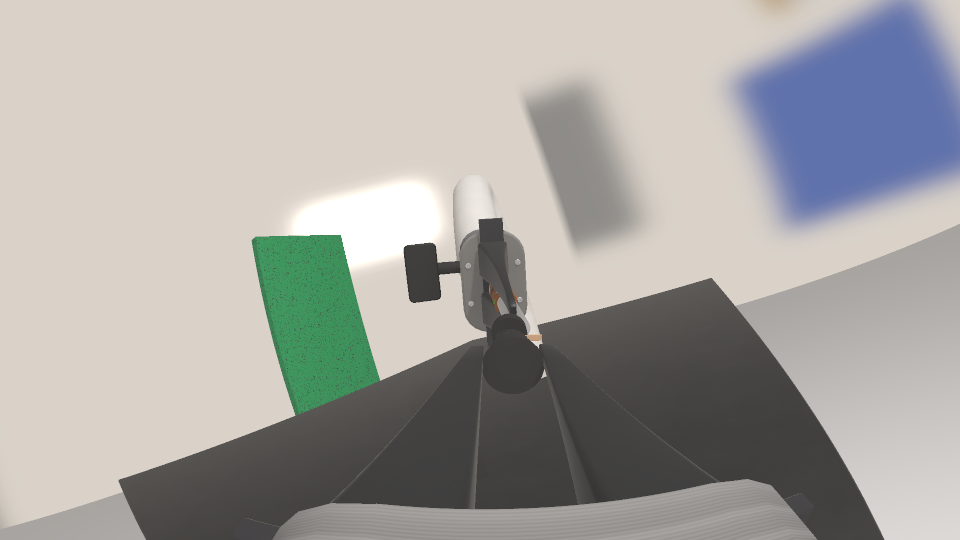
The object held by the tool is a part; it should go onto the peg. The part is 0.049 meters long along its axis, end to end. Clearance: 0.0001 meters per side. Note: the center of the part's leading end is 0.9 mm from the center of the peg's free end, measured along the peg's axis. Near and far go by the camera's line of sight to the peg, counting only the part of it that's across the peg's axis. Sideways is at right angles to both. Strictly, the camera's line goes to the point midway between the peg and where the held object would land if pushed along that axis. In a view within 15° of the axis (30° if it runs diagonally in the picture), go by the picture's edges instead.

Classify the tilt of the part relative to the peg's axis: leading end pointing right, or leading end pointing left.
Right
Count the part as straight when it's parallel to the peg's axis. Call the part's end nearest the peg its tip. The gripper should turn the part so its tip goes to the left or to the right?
So the tip goes to the left.
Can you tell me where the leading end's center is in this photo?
(508,329)
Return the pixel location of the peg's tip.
(518,328)
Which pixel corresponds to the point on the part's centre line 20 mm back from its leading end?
(510,342)
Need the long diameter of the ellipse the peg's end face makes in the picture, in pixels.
23
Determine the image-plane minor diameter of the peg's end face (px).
22
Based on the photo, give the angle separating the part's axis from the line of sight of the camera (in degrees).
19
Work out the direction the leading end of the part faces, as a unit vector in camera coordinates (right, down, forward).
[0.02, -0.18, 0.98]
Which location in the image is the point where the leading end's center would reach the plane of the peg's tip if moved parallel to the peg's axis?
(508,329)
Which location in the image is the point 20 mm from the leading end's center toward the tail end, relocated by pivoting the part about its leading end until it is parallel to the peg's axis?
(513,342)
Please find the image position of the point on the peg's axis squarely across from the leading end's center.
(519,329)
